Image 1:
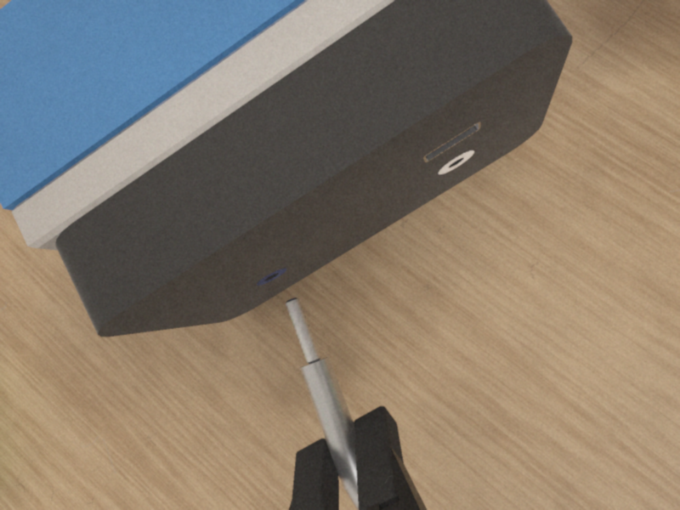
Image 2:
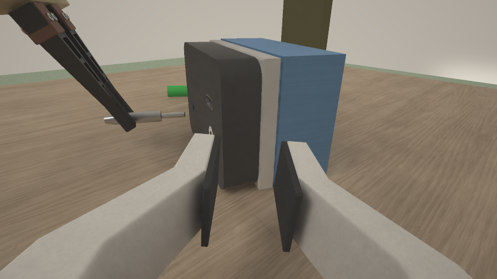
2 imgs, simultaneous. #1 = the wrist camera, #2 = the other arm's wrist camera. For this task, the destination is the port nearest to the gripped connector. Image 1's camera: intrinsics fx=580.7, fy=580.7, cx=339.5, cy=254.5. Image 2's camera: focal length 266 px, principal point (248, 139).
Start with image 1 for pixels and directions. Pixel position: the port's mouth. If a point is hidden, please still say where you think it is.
(271, 276)

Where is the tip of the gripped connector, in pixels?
(291, 299)

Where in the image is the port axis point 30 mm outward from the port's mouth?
(326, 377)

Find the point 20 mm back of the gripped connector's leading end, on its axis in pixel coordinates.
(317, 369)

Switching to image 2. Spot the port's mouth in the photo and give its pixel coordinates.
(193, 107)

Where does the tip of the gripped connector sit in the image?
(185, 114)

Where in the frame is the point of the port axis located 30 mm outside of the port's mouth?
(153, 111)

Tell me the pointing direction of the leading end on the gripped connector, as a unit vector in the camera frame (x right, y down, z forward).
[0.98, -0.09, 0.19]

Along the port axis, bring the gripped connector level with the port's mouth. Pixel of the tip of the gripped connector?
(194, 113)

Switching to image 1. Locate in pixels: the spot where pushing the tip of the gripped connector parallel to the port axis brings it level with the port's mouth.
(279, 276)

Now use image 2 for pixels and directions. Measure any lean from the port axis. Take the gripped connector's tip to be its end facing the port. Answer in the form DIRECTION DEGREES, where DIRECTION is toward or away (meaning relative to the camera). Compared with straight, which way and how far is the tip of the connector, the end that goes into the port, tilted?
toward 9

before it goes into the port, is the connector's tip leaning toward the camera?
yes

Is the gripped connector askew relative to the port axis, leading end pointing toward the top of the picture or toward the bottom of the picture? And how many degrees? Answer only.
2 degrees down

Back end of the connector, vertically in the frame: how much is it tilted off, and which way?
2°, up

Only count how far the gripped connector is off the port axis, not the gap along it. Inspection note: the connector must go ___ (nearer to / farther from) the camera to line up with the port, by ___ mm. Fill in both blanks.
Nearer to, 1.4 mm

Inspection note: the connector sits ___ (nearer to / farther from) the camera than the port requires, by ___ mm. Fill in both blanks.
Farther from, 1.4 mm
